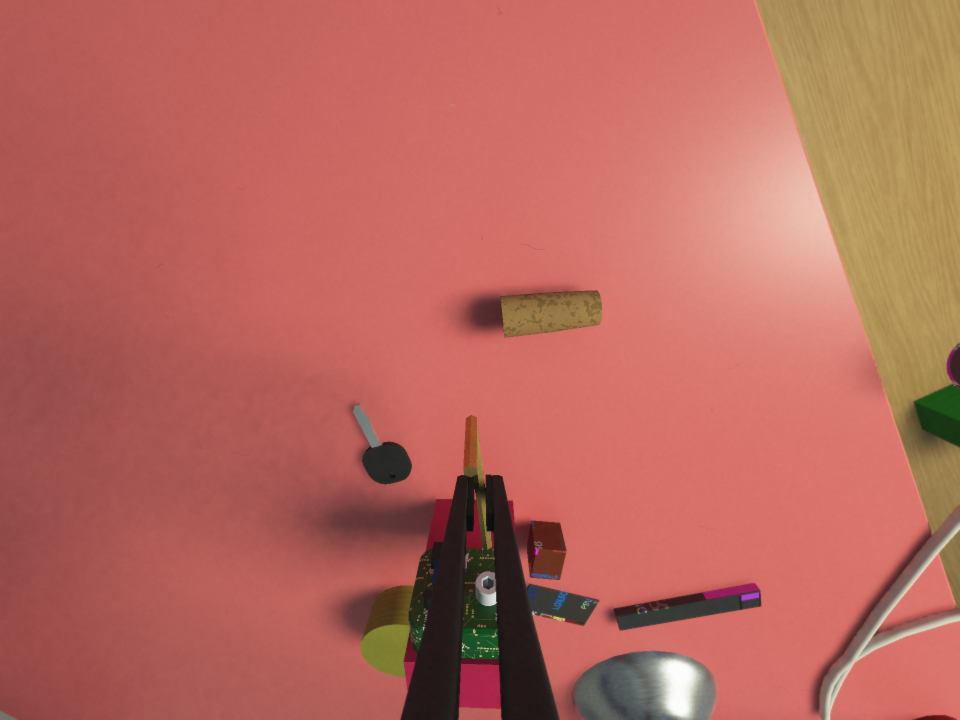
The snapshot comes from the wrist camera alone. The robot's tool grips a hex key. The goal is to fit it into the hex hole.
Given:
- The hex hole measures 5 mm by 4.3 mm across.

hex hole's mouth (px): [488, 582]
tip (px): [487, 545]
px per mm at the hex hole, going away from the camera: 2.4
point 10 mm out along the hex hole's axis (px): [488, 565]

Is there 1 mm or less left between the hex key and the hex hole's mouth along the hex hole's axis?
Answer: no
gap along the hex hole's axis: 11.4 mm
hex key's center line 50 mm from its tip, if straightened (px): [488, 444]
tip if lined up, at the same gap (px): [488, 562]
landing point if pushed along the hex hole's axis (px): [487, 565]

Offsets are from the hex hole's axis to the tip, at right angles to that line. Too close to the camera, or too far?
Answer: Too far.

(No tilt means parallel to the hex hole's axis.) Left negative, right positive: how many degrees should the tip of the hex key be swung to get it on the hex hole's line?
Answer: -5.2°

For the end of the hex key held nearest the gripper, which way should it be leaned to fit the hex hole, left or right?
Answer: right

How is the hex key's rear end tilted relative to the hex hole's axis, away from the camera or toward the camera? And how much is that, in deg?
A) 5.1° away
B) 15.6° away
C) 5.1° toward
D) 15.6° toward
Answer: C

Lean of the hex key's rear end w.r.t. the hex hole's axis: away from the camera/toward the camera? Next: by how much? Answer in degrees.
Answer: toward, 5.1°
